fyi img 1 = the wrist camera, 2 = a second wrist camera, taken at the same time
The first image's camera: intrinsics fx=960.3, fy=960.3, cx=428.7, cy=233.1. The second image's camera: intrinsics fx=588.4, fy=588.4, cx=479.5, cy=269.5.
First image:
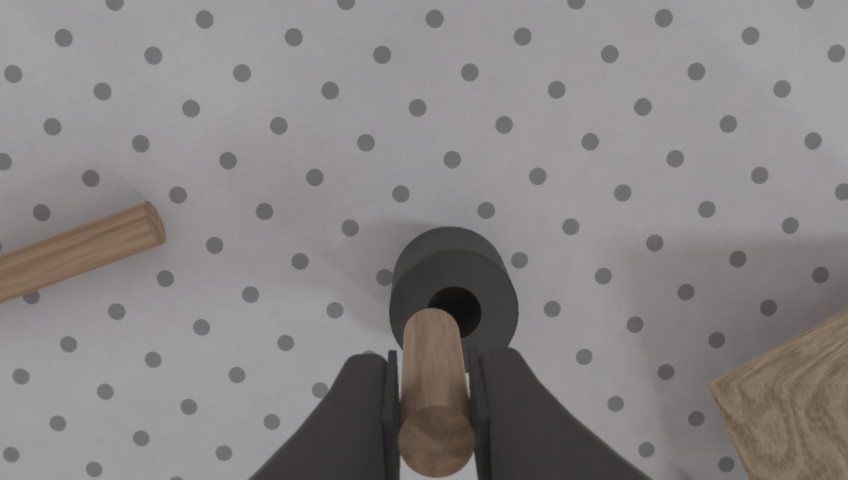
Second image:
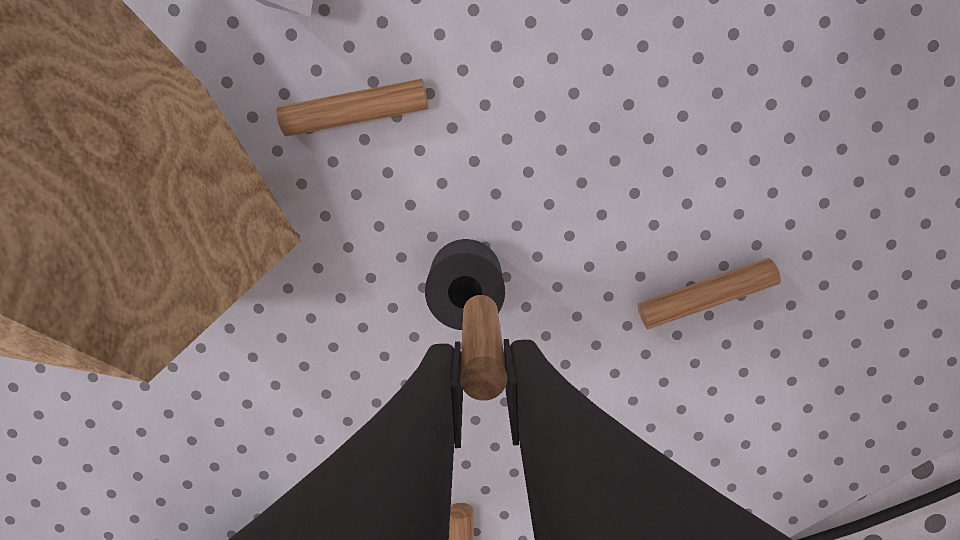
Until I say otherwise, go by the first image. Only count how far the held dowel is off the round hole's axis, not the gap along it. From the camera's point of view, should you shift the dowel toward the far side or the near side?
The far side

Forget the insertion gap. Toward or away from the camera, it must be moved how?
Away from the camera

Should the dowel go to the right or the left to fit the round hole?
It should go to the right.

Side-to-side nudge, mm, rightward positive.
3.9 mm

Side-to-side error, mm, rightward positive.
-3.9 mm
